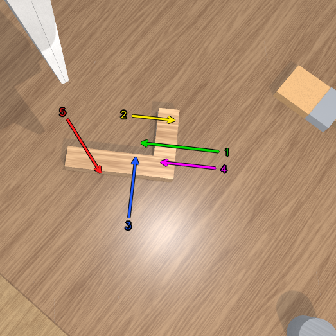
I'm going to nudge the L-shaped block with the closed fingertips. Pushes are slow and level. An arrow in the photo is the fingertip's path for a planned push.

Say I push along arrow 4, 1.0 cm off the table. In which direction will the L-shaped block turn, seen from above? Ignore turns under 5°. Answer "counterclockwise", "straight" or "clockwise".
straight
